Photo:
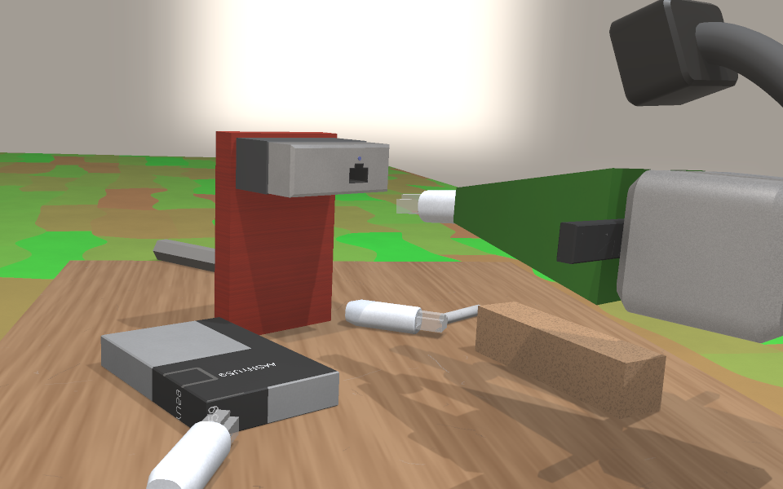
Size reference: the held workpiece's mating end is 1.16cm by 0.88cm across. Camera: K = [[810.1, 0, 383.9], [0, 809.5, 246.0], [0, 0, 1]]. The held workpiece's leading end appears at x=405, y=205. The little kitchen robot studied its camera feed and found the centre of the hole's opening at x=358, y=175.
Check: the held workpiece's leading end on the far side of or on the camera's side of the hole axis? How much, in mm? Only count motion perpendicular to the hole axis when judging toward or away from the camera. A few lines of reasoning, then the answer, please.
Tip at x=405, y=205, hole at x=358, y=175
Gap along the axis ≈ 35.6 mm
Pushed straight in, it lands at x=354, y=197
Its miss has a component of 1.2 px towards the camera
Scale that way ≈ 1.49 px/mm
Offset = 1.2 / 1.49 = 0.8 mm
=> 0.8 mm to the camera's side
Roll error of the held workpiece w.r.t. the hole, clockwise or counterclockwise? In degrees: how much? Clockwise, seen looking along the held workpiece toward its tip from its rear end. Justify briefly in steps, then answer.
Across its tip, its midline runs from x=405, y=196 to x=405, y=215
Matched to the hole, that would run from x=404, y=196 to x=405, y=215
So it's rolled about 2° clockwise
=> 2° clockwise
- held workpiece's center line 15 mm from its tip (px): x=428, y=206
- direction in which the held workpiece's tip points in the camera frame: [-0.69, -0.05, 0.72]
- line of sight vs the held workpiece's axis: 45°
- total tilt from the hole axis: 6°
